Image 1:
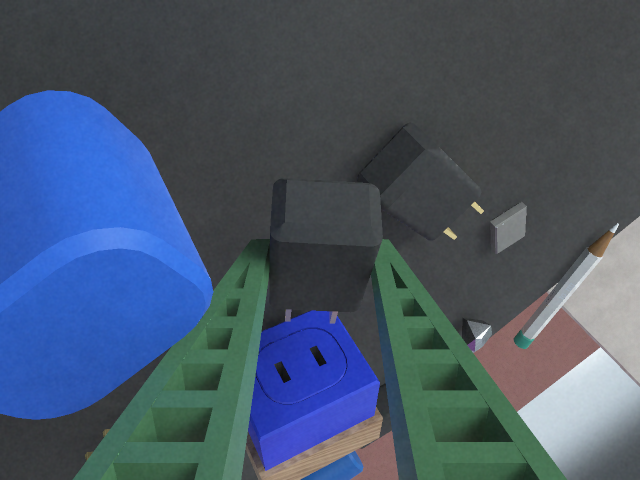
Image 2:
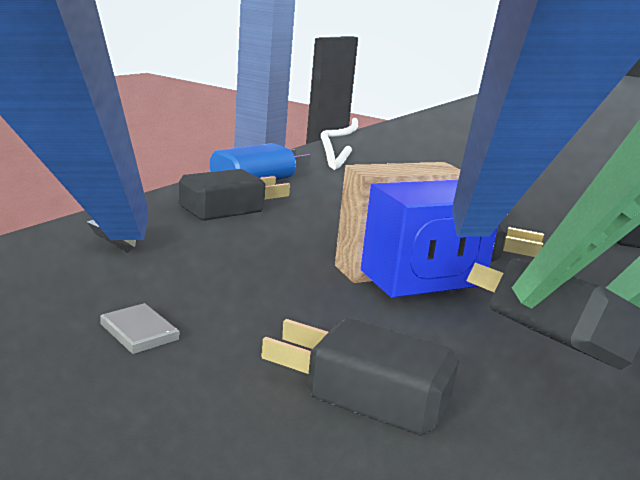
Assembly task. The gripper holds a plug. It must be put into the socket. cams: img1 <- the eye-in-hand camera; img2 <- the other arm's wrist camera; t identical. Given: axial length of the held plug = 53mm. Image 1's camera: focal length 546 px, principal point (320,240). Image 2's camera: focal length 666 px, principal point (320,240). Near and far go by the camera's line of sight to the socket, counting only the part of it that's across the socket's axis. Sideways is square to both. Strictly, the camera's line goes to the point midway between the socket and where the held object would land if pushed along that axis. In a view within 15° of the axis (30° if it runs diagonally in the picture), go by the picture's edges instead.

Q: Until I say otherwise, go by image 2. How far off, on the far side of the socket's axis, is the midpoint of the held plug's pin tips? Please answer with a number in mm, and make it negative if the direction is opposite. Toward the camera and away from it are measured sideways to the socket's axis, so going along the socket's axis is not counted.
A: -3.4
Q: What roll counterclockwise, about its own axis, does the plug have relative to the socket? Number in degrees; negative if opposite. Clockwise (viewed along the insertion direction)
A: -27
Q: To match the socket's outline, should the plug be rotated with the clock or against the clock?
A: against
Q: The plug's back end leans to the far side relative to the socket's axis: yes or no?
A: No
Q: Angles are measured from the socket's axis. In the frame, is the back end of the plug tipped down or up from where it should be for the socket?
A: up
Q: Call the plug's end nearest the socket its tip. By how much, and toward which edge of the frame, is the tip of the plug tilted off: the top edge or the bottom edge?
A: 9° toward the bottom edge
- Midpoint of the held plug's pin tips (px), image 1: (310,313)
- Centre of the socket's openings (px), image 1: (300,363)
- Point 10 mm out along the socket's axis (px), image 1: (299,347)
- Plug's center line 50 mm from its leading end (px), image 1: (326,210)
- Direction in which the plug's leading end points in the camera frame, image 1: [-0.09, 0.54, 0.84]
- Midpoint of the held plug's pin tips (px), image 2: (485,279)
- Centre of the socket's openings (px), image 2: (446,248)
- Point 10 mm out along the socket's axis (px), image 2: (463,259)
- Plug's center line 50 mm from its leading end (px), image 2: (611,329)
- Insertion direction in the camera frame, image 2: [-0.41, -0.37, 0.84]
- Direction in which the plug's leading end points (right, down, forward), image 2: [-0.41, -0.20, 0.89]
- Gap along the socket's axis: 27.0 mm
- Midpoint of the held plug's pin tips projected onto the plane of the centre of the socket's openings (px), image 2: (438,247)
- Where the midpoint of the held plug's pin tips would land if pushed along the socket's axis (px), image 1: (311,360)
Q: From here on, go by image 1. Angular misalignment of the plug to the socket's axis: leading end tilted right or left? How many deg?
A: Left, 4 degrees
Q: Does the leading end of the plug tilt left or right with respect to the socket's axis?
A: Left
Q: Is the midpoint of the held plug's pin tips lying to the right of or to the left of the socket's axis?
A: Right
